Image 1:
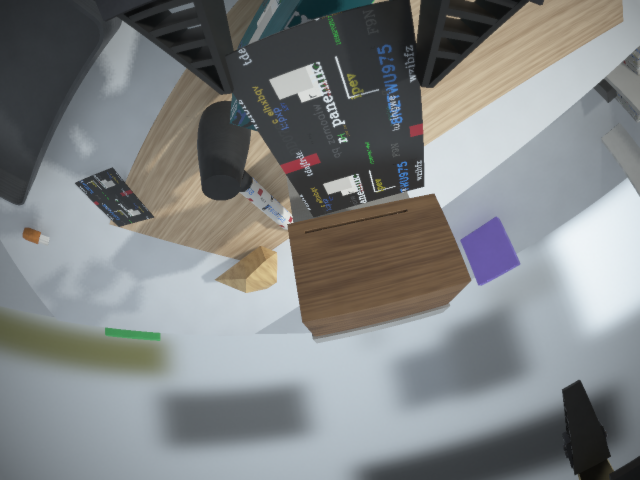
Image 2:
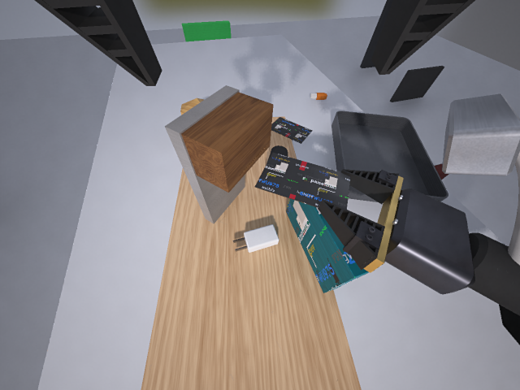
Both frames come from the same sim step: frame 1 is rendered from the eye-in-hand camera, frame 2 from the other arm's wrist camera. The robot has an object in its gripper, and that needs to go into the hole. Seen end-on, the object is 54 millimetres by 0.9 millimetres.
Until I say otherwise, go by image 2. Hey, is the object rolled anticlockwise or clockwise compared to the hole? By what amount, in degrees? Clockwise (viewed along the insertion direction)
Clockwise, 3 degrees

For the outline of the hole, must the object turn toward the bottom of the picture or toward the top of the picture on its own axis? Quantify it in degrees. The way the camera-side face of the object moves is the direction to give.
Down, 3 degrees

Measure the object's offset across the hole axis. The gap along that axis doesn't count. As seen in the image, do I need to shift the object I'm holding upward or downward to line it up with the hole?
upward

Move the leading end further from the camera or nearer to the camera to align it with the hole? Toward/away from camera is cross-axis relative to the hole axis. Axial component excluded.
Further

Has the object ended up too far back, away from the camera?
No

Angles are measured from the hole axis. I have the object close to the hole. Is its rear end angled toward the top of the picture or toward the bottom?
Top

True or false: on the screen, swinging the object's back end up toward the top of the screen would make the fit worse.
True

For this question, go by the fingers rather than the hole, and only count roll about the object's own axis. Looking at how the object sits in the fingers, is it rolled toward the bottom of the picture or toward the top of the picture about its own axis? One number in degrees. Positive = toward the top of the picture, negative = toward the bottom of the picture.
-8

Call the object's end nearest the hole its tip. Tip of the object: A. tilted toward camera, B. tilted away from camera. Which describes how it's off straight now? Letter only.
A

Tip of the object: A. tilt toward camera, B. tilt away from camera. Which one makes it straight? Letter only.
B
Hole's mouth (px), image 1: (357, 220)
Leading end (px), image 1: (368, 201)
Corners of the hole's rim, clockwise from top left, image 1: (306, 230), (404, 209), (405, 211), (306, 232)
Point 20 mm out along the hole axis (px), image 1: (356, 197)
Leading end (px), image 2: (264, 168)
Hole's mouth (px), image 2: (253, 159)
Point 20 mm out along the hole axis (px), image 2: (269, 167)
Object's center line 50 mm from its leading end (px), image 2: (311, 182)
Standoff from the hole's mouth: 16.3 mm
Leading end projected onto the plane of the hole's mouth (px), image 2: (251, 162)
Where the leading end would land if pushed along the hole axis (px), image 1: (367, 219)
